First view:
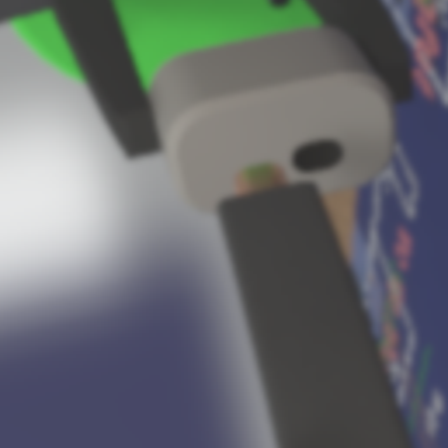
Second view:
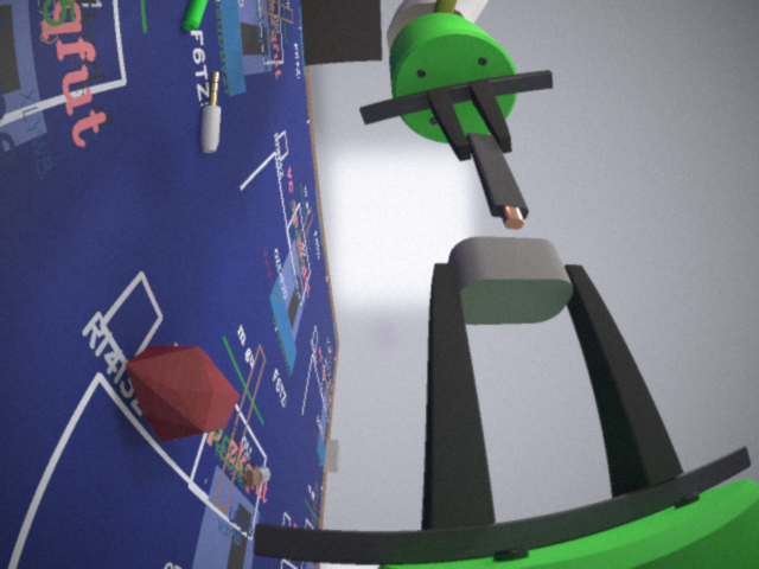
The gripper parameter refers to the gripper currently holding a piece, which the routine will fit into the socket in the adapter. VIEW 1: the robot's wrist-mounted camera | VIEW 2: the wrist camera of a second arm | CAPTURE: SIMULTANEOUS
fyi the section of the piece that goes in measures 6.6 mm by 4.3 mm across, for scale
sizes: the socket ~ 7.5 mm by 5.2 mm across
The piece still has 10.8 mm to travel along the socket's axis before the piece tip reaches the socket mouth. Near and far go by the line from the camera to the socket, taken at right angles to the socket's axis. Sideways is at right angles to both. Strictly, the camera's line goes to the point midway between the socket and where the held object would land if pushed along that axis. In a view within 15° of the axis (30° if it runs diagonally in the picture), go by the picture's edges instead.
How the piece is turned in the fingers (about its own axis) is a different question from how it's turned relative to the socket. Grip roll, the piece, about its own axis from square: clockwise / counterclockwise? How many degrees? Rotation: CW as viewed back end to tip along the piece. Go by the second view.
Counterclockwise, 19°
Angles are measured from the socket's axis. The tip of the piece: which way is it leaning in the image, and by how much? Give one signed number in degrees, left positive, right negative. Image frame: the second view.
2°
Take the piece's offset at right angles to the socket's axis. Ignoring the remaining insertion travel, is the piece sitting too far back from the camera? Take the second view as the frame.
No.
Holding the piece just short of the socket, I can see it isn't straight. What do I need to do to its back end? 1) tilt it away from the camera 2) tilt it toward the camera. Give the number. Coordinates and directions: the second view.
2
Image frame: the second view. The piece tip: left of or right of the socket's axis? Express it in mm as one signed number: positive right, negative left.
12
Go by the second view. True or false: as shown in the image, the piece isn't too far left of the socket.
True
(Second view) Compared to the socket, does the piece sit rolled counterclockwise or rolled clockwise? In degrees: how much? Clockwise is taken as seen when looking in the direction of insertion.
Counterclockwise, 2°
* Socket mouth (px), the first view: x=317, y=156
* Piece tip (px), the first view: x=259, y=177
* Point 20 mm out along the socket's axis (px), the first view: x=362, y=243
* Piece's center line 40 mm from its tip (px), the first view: x=334, y=413
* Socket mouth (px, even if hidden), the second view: x=486, y=263
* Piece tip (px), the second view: x=514, y=224
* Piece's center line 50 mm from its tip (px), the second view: x=484, y=148
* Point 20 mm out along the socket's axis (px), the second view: x=473, y=219
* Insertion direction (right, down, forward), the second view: [0.00, 0.76, -0.65]
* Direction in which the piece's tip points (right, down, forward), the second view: [-0.05, 0.75, -0.66]
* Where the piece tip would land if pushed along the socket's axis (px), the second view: x=524, y=249
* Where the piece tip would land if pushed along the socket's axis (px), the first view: x=239, y=133
